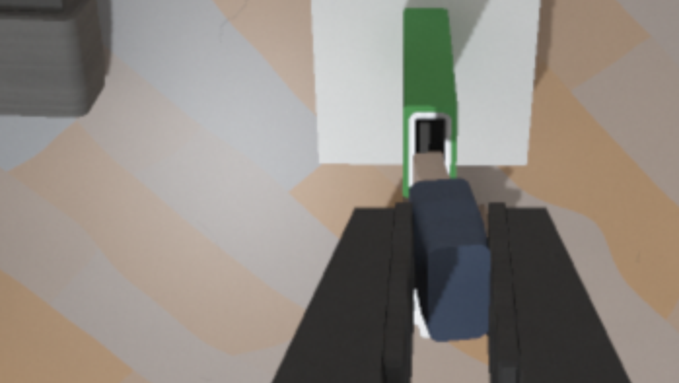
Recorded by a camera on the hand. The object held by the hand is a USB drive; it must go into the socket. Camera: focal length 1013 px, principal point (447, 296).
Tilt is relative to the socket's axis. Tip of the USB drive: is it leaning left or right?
Left.
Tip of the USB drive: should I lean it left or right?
Right.
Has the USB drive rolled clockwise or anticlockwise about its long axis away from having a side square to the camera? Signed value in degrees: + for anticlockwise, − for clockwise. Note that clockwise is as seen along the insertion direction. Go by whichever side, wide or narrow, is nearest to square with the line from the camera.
-14
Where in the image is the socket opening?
(429, 153)
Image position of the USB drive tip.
(427, 188)
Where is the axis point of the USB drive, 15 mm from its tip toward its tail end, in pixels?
(442, 238)
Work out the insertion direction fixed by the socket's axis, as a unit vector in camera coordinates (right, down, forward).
[-0.03, -0.57, 0.82]
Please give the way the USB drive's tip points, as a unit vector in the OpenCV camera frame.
[-0.15, -0.56, 0.82]
